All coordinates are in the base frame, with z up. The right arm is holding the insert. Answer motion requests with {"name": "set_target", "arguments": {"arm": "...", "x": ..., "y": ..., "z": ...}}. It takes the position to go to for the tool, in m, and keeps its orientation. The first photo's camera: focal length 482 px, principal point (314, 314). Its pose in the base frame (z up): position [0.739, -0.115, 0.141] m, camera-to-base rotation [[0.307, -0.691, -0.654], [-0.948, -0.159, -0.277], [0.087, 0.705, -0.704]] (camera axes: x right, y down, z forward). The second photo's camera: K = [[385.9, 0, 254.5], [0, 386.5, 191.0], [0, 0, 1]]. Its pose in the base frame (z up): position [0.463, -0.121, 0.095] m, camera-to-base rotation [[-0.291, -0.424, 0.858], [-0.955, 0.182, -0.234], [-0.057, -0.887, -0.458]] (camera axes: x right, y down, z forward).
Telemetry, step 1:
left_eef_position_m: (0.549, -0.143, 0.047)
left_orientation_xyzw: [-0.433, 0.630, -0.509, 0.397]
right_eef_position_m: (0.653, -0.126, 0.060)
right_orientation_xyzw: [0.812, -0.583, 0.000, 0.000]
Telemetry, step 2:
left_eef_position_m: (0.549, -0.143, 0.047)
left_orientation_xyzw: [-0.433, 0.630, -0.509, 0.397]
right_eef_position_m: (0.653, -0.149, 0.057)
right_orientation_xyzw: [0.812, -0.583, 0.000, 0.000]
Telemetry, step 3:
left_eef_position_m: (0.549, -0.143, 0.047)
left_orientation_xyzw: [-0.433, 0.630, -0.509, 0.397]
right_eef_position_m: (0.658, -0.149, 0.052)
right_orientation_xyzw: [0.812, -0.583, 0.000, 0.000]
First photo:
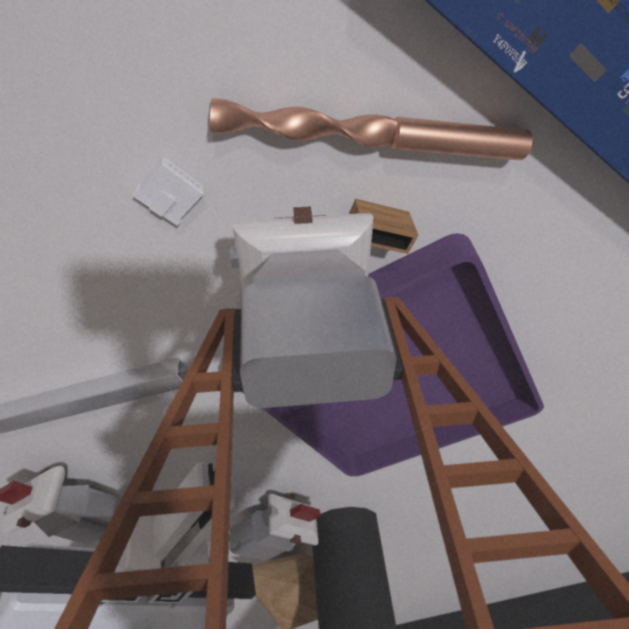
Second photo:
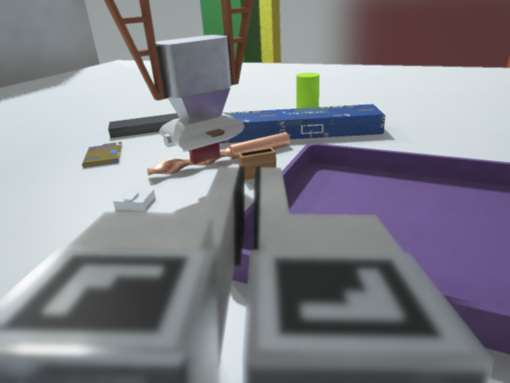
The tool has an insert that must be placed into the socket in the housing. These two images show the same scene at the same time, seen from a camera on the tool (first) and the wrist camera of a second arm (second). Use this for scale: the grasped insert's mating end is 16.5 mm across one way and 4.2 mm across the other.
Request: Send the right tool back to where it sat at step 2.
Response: {"name": "set_target", "arguments": {"arm": "right", "x": 0.653, "y": -0.149, "z": 0.057}}
